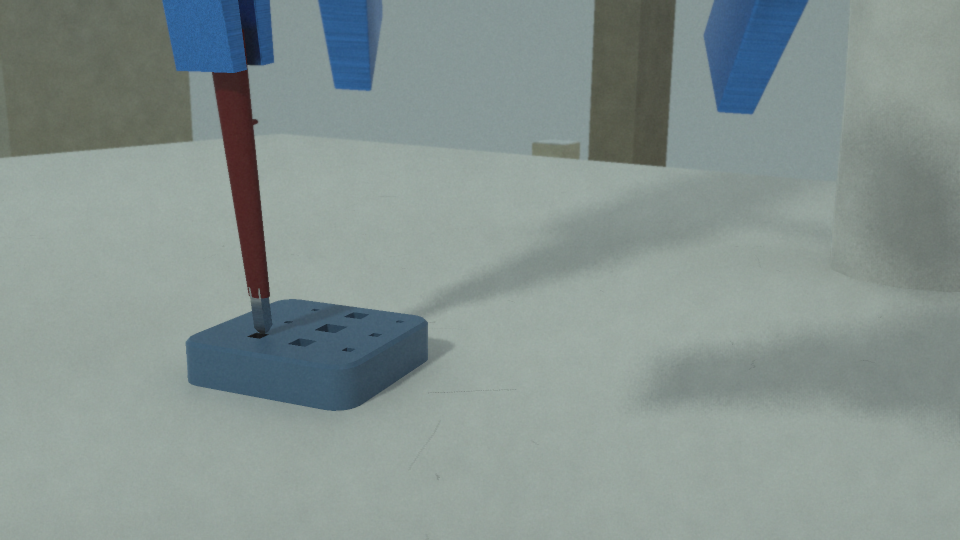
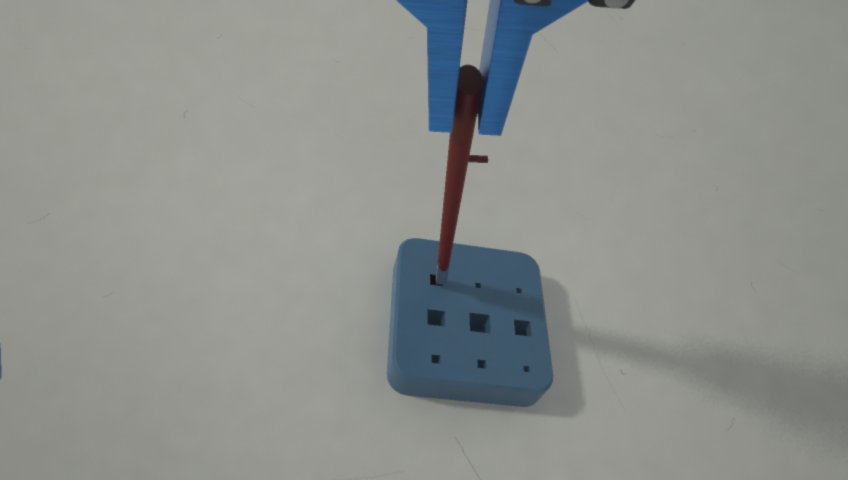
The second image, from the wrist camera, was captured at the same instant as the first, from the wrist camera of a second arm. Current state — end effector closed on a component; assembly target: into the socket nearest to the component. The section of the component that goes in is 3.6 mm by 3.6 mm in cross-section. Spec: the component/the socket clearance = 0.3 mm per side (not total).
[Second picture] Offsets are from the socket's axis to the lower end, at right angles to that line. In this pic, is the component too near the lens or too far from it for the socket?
Too near

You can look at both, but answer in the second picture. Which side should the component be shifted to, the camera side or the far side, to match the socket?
The far side, 0.6 mm.

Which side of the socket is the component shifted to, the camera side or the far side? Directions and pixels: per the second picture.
The camera side, 0.6 mm.

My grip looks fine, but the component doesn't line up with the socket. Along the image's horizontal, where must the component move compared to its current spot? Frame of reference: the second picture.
To the left of it.

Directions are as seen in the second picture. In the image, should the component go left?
Yes

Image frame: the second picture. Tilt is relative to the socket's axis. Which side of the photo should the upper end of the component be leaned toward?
The right.

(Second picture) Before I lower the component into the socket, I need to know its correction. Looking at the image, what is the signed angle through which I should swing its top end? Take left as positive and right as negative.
-8°

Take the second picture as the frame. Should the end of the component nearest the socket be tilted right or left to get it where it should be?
left

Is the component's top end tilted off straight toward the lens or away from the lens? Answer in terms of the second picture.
Toward the lens, 3 degrees.
